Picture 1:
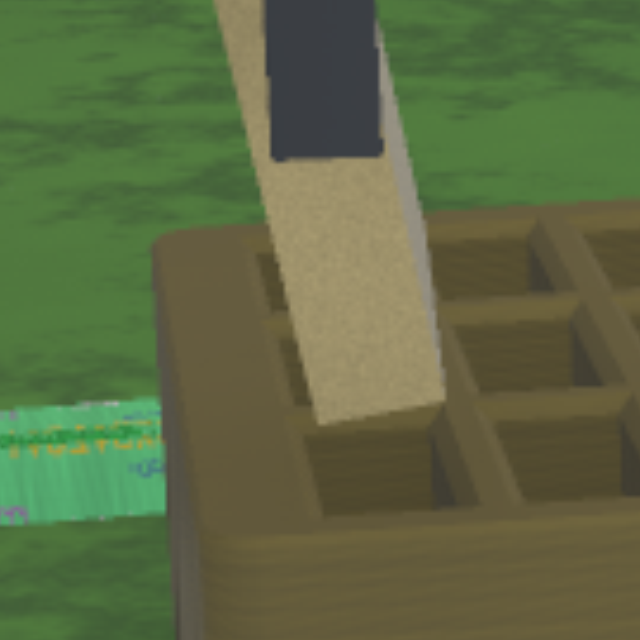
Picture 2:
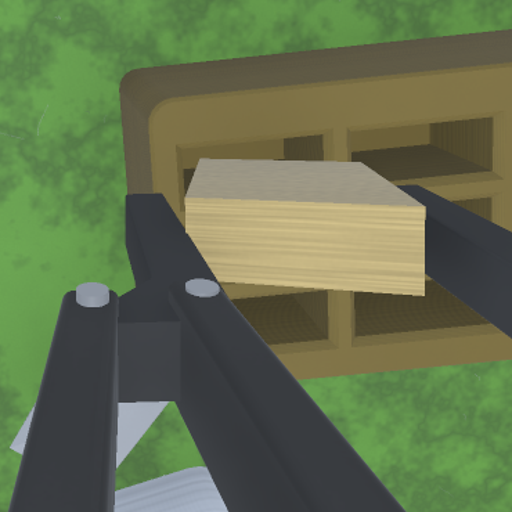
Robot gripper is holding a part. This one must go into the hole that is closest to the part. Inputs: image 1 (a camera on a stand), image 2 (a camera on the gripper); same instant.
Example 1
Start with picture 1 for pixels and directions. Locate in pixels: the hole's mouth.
[378, 459]
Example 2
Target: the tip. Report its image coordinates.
[373, 325]
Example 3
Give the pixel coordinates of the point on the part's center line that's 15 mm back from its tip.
[347, 214]
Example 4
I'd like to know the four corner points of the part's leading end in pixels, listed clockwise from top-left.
[305, 254], [425, 230], [446, 400], [318, 425]
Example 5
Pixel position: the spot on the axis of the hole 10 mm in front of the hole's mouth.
[374, 375]
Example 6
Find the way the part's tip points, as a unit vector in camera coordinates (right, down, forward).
[0.24, 0.86, 0.45]
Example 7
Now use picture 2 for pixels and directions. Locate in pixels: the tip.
[277, 189]
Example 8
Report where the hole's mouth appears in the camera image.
[255, 170]
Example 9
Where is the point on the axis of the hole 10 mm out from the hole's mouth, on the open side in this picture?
[268, 181]
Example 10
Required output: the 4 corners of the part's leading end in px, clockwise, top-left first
[199, 158], [360, 162], [360, 221], [200, 214]
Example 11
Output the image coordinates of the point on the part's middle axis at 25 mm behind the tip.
[284, 207]
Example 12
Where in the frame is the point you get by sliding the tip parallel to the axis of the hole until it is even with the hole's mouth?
[256, 171]
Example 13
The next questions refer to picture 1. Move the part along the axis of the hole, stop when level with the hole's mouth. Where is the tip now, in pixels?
[380, 458]
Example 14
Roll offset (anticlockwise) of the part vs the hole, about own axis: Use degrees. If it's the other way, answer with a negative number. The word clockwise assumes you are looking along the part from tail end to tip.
-4
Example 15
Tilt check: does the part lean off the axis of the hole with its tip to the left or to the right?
Right
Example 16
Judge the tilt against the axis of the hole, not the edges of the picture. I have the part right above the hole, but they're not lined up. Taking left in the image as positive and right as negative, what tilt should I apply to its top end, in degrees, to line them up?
-9°
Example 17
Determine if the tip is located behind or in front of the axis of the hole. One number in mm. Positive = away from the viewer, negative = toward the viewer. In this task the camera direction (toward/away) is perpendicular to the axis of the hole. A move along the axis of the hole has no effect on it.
0.2
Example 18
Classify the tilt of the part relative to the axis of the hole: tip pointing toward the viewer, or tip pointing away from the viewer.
Away
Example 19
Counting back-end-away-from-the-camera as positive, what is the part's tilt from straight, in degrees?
-17 degrees
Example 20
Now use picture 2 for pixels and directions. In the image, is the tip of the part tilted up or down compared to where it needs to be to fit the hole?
down
